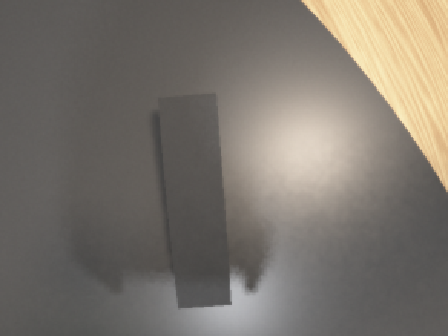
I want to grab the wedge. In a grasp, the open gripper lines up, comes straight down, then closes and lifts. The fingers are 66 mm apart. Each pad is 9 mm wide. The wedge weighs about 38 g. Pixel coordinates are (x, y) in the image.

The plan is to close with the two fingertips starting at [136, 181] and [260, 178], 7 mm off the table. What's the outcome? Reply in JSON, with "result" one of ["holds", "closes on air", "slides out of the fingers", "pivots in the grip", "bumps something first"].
{"result": "holds"}
